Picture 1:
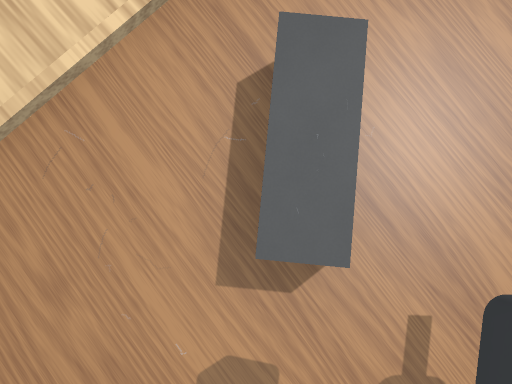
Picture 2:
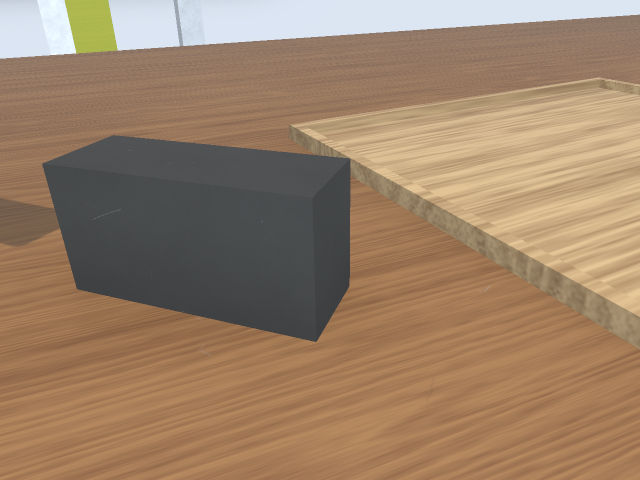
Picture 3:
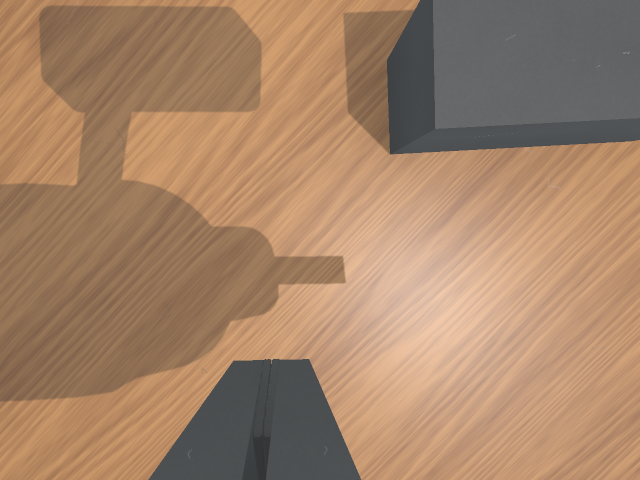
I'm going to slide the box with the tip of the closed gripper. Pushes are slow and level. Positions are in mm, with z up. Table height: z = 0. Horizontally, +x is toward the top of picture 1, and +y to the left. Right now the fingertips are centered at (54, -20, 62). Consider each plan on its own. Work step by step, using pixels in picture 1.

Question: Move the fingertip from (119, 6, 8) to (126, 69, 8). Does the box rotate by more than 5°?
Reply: Center of mass: (306, 149)
Path: (387, 224) to (250, 210)
Looking along the push, its line passes 28 mm left of the center of mass.
Pushing on the left turns it clockwise.
Answer: Yes

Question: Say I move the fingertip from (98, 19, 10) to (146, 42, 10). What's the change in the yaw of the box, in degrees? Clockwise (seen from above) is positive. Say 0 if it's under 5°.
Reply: Center of mass: (306, 149)
Path: (362, 271) to (308, 166)
The line of the push goes through the center of mass.
The fingertip meets that side 58° from head-on, so it slides along it, and the force ends up left of the center of mass.
That turns it clockwise.
Answer: 14

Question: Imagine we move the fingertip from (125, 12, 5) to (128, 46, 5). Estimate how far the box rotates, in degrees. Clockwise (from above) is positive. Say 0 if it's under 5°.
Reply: Center of mass: (306, 149)
Path: (372, 213) to (299, 206)
Looking along the push, its line passes 23 mm left of the center of mass.
Pushing on the left turns it clockwise.
Answer: 24

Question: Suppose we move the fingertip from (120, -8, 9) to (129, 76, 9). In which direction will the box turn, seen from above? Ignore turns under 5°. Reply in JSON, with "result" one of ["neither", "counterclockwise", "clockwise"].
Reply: Center of mass: (306, 149)
Path: (420, 221) to (234, 203)
Looking along the push, its line passes 25 mm left of the center of mass.
Pushing on the left turns it clockwise.
Answer: {"result": "clockwise"}
